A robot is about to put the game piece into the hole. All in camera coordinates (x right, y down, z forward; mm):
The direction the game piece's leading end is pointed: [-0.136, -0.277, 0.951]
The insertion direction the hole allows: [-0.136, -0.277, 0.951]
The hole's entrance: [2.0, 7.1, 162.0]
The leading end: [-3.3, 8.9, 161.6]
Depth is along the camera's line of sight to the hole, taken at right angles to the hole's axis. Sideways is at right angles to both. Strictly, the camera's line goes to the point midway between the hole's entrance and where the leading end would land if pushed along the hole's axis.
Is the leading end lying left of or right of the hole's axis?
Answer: left
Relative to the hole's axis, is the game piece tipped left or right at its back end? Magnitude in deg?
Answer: 0°
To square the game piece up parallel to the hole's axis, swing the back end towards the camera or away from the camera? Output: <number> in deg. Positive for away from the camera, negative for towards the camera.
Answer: 0
